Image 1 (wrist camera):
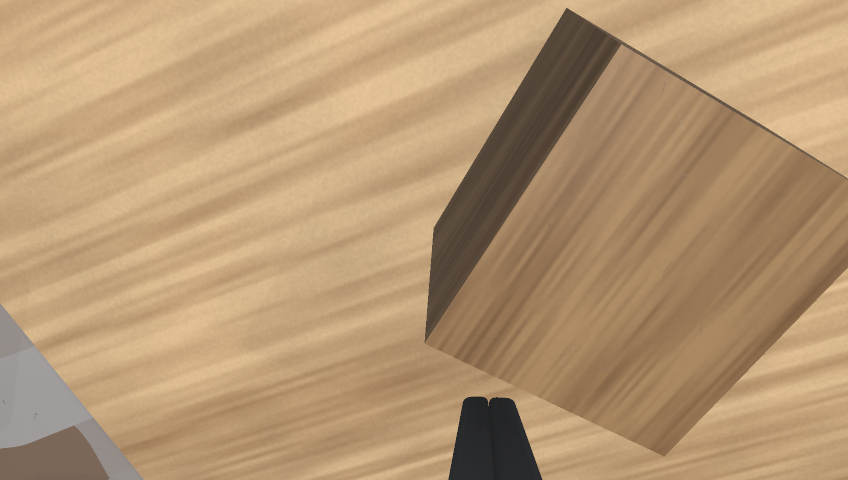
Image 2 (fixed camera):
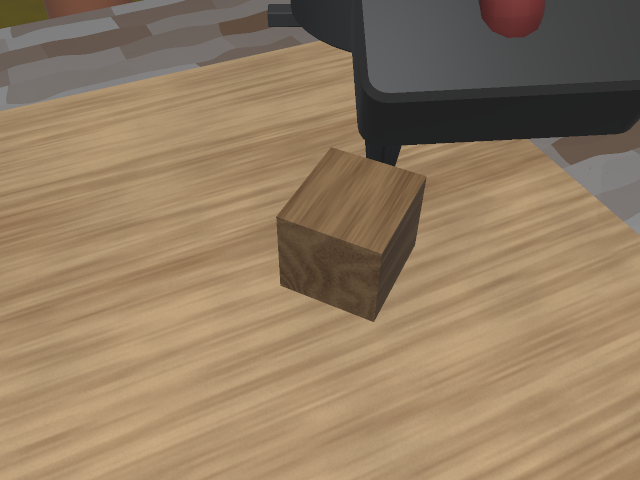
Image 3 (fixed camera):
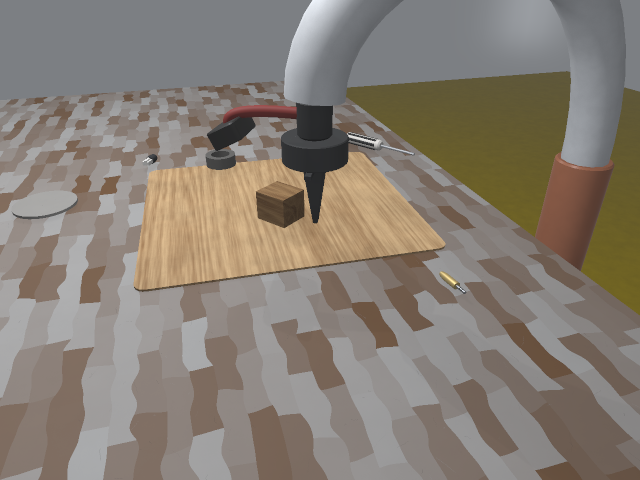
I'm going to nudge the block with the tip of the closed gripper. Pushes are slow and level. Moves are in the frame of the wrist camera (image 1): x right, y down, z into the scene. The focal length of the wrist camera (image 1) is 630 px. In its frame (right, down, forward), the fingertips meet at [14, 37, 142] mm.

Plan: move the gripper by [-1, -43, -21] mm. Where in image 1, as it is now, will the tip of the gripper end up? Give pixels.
[496, 207]

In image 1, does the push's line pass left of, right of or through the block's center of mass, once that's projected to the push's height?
Left of it

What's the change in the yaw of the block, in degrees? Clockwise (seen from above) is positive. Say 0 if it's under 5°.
26
